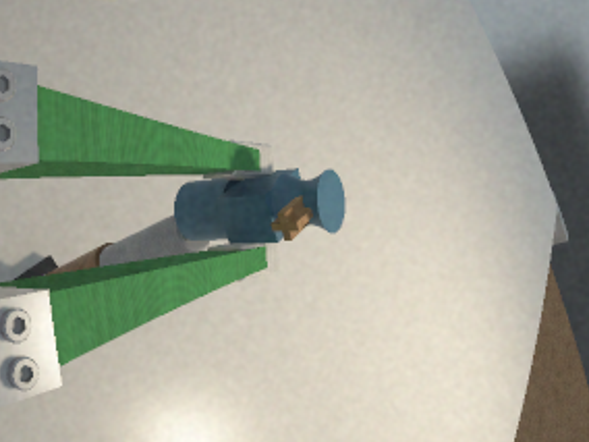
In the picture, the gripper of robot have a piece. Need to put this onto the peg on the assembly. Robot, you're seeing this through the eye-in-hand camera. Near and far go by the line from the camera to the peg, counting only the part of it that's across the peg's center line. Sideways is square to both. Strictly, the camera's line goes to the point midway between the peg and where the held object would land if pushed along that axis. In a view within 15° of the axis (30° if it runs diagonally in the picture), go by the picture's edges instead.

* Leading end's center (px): [193, 211]
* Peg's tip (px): [196, 229]
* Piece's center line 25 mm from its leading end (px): [252, 206]
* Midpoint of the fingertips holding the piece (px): [258, 208]
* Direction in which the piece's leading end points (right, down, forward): [-0.88, 0.02, 0.47]
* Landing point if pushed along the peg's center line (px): [188, 213]
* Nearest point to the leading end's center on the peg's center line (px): [201, 226]
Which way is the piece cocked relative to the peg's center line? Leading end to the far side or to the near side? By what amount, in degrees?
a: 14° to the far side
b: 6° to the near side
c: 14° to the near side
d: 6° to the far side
b
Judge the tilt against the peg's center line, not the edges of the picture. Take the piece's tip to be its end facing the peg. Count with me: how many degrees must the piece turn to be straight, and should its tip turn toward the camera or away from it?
6 degrees, away from the camera.
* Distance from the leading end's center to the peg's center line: 6 mm
